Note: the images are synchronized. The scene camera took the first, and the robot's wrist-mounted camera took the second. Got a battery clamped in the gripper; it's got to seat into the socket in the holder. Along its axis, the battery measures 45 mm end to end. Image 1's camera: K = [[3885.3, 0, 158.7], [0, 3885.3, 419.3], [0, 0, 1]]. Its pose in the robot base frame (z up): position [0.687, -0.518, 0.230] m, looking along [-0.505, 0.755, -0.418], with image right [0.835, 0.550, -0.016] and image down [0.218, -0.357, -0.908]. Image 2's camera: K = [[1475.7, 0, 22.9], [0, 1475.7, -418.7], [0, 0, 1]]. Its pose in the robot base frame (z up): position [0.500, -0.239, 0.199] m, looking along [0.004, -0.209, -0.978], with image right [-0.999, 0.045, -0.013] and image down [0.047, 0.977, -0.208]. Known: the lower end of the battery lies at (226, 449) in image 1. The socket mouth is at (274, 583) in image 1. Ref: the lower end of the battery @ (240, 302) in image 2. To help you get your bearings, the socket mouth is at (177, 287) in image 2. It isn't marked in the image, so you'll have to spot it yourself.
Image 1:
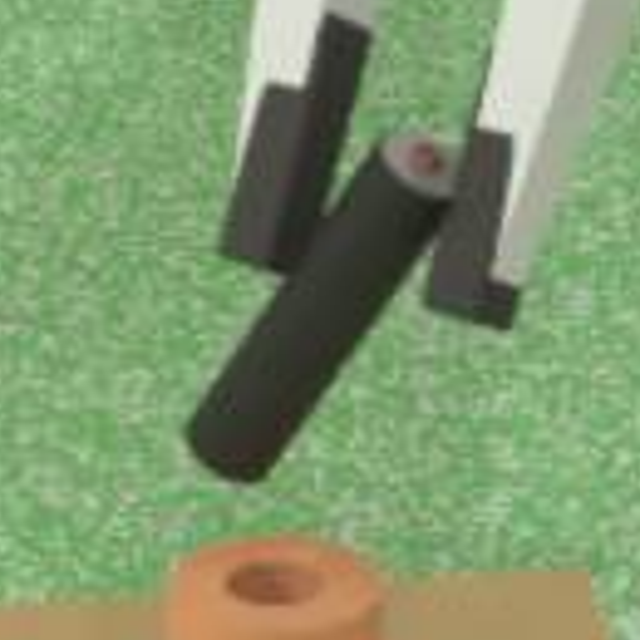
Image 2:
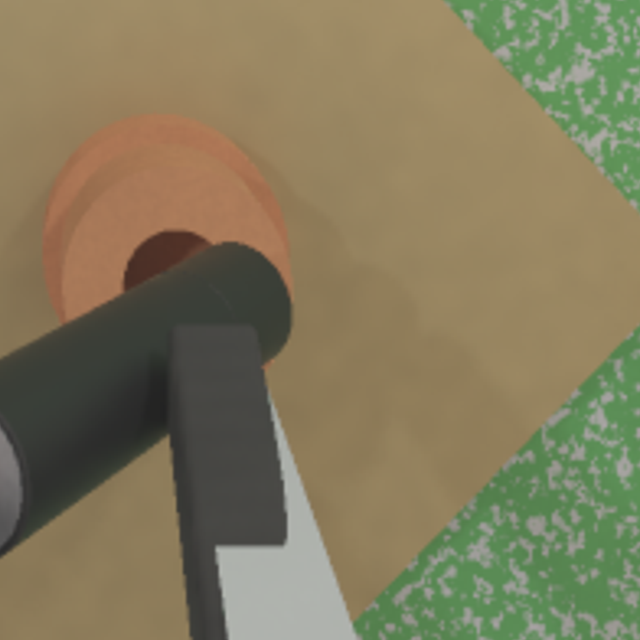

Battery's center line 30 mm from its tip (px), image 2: (70, 408)
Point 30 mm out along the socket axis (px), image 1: (273, 328)
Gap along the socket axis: 15.8 mm
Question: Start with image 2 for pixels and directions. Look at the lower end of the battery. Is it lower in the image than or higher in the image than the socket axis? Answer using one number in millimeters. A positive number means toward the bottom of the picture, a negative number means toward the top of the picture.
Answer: -2.6
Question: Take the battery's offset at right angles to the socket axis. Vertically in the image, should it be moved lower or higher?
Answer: Lower
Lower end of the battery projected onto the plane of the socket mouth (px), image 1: (227, 581)
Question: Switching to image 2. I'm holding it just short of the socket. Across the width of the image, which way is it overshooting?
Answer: To the right.
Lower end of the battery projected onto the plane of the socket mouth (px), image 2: (220, 260)
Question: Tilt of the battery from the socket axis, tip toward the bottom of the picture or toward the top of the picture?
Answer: Up
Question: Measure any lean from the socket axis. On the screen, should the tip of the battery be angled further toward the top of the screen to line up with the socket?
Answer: No
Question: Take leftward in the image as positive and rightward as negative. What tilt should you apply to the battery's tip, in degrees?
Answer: 32°
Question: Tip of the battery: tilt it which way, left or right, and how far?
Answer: 32° to the left
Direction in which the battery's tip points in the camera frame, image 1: [-0.44, 0.66, 0.61]
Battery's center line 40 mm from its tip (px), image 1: (405, 190)
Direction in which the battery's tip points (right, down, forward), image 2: [0.54, 0.14, 0.83]
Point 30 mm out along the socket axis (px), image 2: (210, 383)
